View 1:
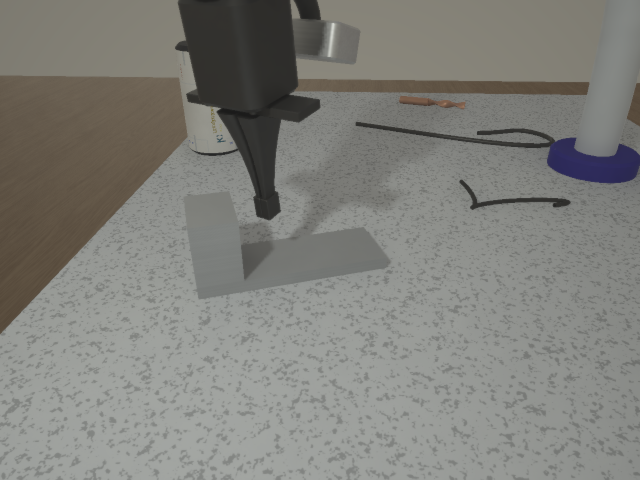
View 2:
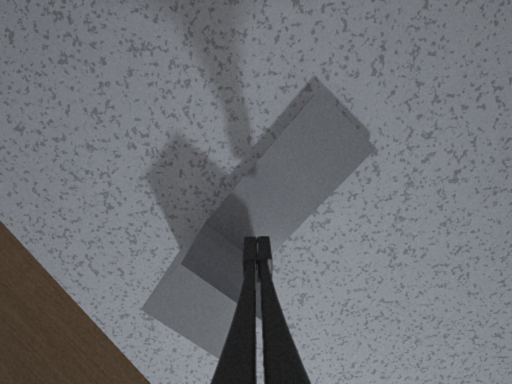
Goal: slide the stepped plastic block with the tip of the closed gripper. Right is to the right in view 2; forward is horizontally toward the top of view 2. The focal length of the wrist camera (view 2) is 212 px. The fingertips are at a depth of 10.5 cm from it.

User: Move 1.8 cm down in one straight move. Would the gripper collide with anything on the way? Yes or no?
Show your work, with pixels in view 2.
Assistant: Path of the gripper's tip: (257, 247) to (256, 232)
Height above the table: 4.6 cm to 2.8 cm
Nothing is in the way.
Answer: No

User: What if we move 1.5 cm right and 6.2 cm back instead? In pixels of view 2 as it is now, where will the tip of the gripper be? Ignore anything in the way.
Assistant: (282, 345)

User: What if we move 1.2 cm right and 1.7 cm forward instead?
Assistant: (282, 215)

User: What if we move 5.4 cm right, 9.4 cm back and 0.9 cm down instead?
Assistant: (339, 369)

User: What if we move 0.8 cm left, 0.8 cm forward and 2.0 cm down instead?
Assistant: (243, 218)
